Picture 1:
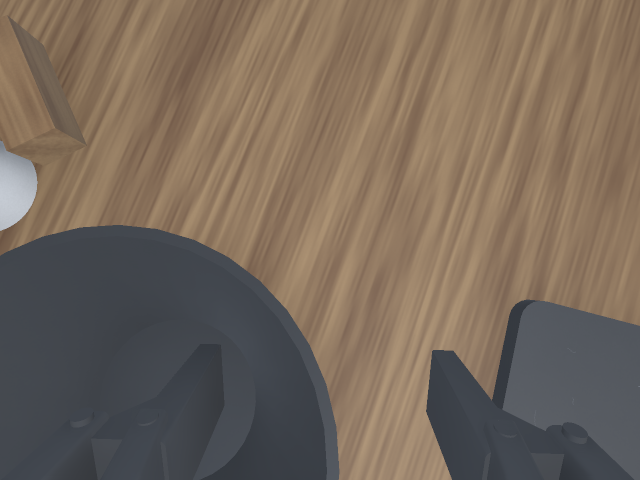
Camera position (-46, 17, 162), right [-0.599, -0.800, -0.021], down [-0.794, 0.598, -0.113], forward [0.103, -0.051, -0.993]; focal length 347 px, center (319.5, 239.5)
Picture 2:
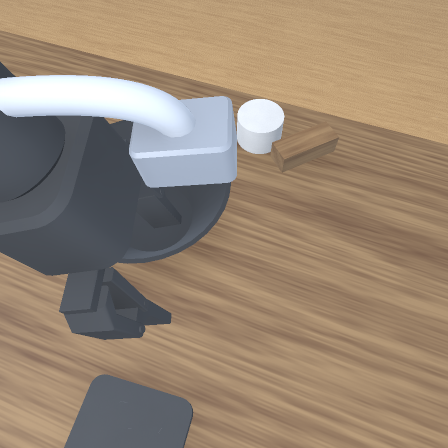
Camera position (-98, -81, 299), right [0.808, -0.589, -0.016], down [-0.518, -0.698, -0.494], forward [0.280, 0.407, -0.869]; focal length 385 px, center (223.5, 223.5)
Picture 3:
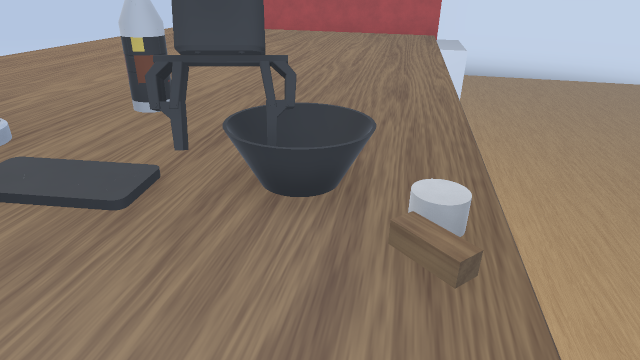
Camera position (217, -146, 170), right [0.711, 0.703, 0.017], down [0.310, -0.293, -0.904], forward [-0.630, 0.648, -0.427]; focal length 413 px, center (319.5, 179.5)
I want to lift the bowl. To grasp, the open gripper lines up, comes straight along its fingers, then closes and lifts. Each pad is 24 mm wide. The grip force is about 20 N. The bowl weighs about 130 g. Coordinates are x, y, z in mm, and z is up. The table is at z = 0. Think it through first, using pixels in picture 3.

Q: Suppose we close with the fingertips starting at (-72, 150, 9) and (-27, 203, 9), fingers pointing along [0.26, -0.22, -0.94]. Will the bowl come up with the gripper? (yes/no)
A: Open fingertips: (319, 151) and (383, 150)
Their height above the table: 9 mm
Way in: a finger hits the bowl at (312, 103).
Answer: no
